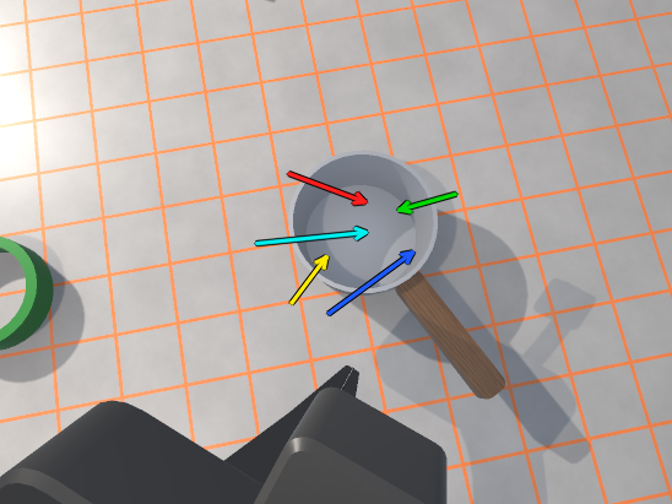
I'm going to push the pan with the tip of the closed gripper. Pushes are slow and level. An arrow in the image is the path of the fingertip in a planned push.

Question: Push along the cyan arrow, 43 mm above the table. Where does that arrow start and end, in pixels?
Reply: From [256, 243] to [365, 232]

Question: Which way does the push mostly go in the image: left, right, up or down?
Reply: right

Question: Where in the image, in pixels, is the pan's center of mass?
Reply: [367, 239]

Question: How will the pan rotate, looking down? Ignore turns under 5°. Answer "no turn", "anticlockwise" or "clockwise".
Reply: no turn
